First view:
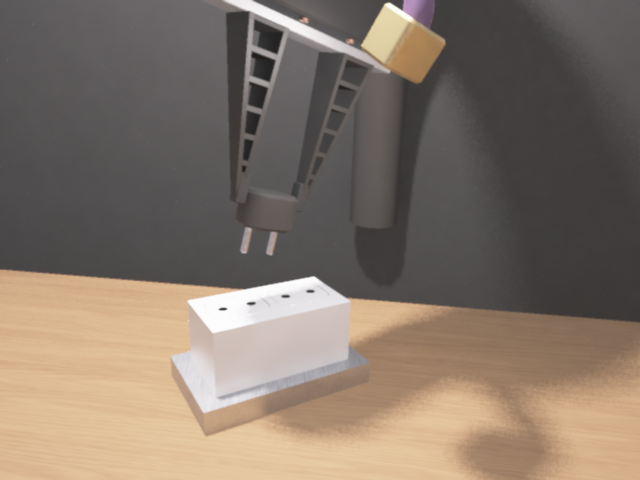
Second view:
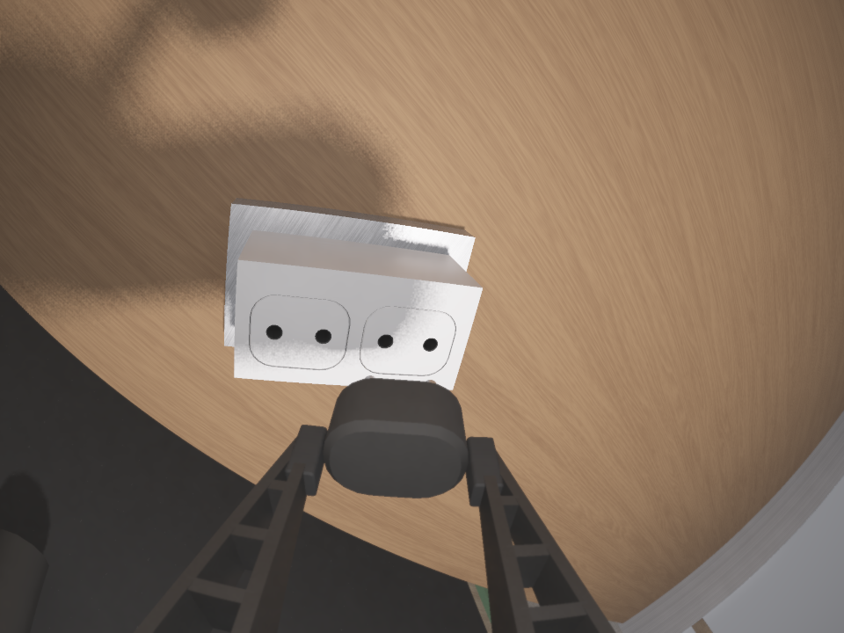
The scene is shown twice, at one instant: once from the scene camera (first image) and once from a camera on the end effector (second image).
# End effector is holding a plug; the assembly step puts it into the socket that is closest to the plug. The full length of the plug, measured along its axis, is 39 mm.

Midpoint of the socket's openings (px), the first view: [237, 306]
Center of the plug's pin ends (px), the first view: [256, 252]
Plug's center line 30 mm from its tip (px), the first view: [267, 206]
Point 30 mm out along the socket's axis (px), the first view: [236, 261]
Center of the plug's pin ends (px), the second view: [400, 382]
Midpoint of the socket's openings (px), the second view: [408, 343]
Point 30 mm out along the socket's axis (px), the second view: [428, 385]
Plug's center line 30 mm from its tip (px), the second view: [396, 443]
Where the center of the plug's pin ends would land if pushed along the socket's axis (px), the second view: [381, 331]
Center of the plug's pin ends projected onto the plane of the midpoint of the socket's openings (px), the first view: [257, 305]
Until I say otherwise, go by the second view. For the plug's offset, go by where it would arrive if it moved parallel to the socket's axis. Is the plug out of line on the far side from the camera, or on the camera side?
On the camera side, 9.8 mm.
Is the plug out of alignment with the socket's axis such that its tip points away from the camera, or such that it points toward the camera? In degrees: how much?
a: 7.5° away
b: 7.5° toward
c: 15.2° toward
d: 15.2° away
a
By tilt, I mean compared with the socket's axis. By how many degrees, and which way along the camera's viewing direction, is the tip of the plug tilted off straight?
7.5° away from the camera
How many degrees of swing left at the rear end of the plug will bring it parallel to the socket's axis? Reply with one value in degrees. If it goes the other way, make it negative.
-12.4
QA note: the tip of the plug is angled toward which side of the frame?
Right
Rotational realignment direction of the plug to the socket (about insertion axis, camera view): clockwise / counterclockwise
clockwise
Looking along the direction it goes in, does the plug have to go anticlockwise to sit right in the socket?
No
